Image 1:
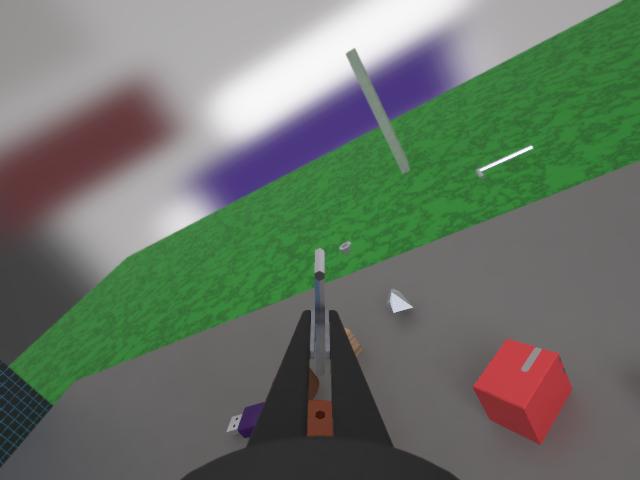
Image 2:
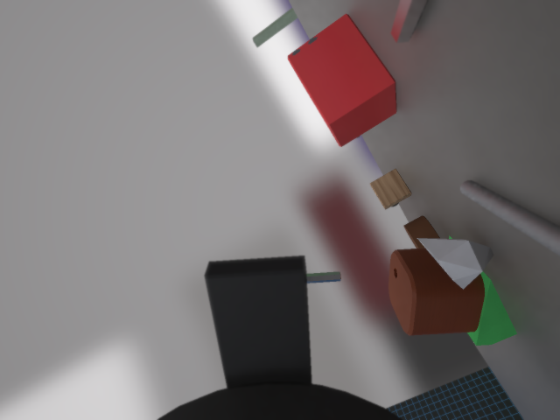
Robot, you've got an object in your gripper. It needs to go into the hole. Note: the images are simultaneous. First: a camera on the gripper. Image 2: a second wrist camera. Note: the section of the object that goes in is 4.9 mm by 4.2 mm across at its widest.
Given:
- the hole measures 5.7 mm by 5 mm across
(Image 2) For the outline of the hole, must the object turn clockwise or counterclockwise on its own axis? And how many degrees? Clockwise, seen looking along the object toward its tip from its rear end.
Unclear from this view: somewhere between 23 degrees clockwise and 4 degrees counterclockwise. A closer look or another angle would help.
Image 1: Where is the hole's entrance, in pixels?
(320, 414)
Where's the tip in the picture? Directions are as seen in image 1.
(320, 373)
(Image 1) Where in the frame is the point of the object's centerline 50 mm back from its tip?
(319, 282)
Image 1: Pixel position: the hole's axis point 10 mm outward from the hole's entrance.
(320, 400)
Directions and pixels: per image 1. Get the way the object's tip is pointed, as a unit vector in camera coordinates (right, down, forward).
[0.01, 0.91, 0.41]
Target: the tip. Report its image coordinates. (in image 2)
(340, 276)
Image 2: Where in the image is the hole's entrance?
(395, 272)
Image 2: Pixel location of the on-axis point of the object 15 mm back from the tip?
(310, 278)
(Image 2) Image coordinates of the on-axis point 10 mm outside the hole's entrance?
(375, 274)
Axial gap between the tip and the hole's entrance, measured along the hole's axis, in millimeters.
27.7 mm
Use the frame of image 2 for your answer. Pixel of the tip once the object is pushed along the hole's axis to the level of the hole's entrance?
(395, 272)
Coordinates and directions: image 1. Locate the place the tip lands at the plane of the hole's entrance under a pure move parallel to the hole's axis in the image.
(320, 415)
